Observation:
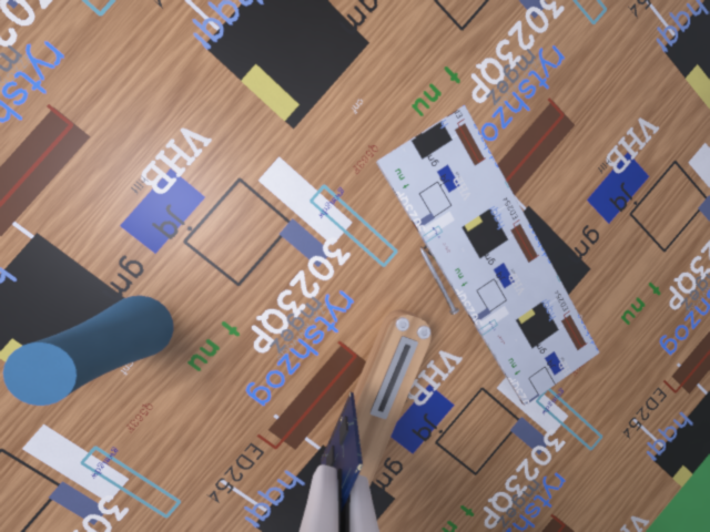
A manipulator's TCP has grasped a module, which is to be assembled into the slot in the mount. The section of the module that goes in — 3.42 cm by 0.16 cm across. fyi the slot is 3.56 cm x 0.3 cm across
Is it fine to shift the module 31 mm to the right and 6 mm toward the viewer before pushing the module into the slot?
No. Swing the module's tail end 3.6° to the right and 4.5° toward the viewer, pivoting on its leading end. Then make that move, and push it straight in.
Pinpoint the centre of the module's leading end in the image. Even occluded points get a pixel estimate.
[337, 425]
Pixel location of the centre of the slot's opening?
[394, 378]
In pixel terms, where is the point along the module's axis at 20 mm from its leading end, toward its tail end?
[338, 462]
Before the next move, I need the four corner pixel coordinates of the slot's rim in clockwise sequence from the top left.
[405, 343], [411, 345], [383, 412], [377, 410]
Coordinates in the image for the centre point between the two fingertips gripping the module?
[340, 476]
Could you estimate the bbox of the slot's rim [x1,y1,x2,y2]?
[377, 343, 411, 412]
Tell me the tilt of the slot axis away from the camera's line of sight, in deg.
28.7°
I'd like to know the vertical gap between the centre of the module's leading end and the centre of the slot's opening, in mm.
12 mm
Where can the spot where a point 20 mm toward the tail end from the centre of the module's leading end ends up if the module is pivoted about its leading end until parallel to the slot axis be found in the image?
[340, 458]
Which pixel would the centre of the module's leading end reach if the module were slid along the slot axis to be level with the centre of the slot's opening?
[335, 410]
